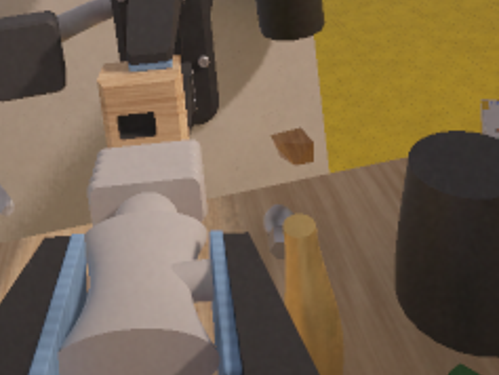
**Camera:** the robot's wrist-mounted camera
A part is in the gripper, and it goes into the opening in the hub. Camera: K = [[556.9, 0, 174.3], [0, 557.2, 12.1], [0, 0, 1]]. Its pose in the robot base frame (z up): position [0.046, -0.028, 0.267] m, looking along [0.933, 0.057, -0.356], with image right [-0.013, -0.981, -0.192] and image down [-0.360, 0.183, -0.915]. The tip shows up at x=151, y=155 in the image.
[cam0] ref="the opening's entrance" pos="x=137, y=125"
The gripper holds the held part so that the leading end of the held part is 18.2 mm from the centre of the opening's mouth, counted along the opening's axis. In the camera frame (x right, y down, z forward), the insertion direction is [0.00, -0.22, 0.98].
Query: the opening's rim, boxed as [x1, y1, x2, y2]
[116, 111, 157, 140]

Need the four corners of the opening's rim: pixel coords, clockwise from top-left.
x=116, y=115, x=154, y=111, x=157, y=136, x=119, y=140

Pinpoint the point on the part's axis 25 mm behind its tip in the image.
x=146, y=213

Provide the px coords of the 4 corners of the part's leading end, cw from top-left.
x=131, y=145, x=169, y=141, x=171, y=165, x=134, y=169

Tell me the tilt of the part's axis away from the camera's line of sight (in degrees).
26

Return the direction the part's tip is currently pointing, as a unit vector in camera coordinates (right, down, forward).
[0.00, -0.20, 0.98]

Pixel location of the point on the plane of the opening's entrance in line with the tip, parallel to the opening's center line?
x=154, y=124

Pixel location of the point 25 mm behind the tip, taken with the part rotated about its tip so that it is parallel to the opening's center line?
x=146, y=216

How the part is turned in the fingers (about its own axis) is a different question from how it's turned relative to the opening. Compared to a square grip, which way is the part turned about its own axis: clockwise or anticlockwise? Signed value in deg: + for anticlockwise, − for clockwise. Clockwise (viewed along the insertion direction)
5

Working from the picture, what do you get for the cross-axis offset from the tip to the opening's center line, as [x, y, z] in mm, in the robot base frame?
[0.0, 4.7, 0.4]

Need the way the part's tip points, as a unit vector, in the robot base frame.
[0.99, 0.02, -0.16]

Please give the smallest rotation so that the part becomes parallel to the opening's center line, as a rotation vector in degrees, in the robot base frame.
[0, -1, 0]

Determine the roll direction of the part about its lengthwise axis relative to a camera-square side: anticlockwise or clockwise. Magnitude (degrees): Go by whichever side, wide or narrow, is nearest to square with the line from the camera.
12 degrees anticlockwise
